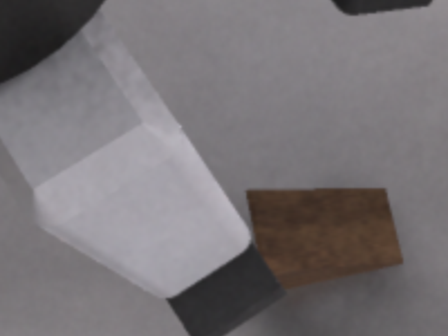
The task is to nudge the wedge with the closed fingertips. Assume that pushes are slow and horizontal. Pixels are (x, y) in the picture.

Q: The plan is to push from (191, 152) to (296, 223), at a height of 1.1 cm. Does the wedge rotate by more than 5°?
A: Yes.
